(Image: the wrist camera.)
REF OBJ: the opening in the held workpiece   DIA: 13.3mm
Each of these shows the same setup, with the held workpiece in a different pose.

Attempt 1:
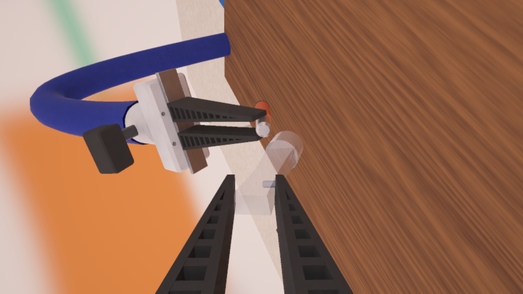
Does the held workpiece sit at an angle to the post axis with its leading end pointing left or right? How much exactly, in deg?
right, 20.1 deg
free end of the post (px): [264, 130]
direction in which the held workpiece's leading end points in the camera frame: [0.32, -0.38, 0.87]

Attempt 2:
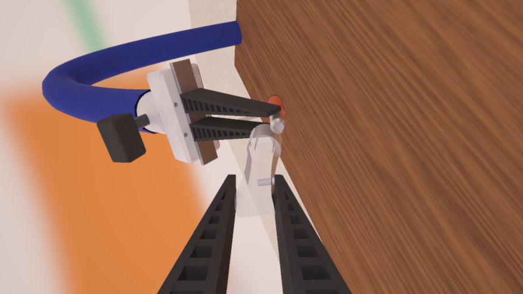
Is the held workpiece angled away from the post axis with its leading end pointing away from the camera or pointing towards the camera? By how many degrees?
towards, 5.1 deg
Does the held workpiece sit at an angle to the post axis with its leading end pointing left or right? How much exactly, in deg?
right, 4.9 deg
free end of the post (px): [278, 126]
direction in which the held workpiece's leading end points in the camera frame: [0.09, -0.47, 0.88]
